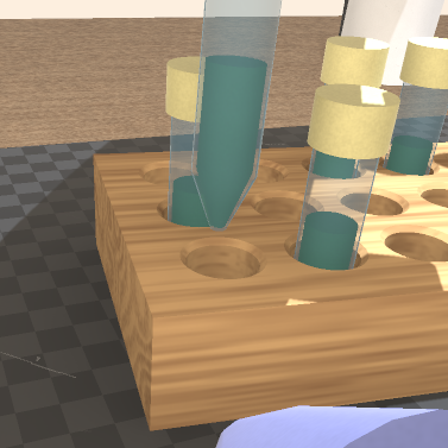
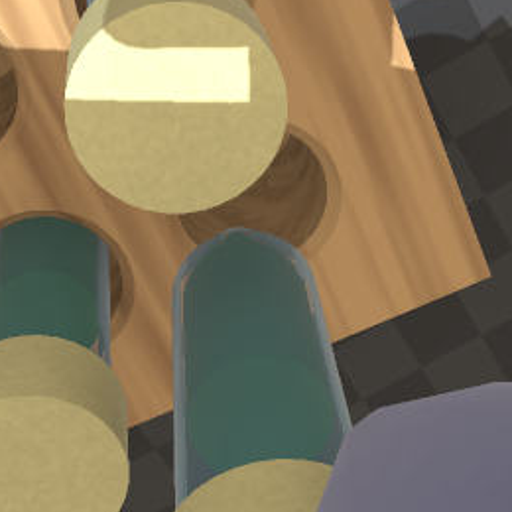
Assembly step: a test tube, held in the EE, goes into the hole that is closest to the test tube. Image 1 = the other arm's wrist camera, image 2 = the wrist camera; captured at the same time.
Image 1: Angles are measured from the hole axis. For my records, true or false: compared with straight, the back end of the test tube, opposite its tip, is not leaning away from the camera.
False
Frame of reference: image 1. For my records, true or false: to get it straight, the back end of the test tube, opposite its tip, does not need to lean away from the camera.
True
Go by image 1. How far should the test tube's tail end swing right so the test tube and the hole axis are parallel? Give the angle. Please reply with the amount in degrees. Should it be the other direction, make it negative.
-1
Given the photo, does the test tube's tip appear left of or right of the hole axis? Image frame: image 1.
left
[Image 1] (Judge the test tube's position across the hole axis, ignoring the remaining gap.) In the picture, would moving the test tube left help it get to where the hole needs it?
No
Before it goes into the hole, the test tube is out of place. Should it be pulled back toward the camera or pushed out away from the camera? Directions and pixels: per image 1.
Pulled back
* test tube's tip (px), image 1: [217, 228]
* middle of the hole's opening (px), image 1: [223, 256]
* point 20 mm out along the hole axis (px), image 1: [230, 187]
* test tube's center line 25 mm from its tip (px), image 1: [228, 134]
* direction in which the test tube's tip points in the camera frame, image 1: [-0.07, 0.83, 0.55]
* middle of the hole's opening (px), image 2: [253, 202]
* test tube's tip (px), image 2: [237, 242]
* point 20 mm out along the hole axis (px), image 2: [272, 269]
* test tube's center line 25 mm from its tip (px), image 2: [249, 336]
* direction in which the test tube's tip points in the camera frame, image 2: [-0.08, -0.43, 0.90]
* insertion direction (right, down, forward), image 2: [-0.13, -0.44, 0.89]
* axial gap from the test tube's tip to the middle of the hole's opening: 7 mm
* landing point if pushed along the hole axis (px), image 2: [232, 219]
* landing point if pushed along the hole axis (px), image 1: [215, 251]
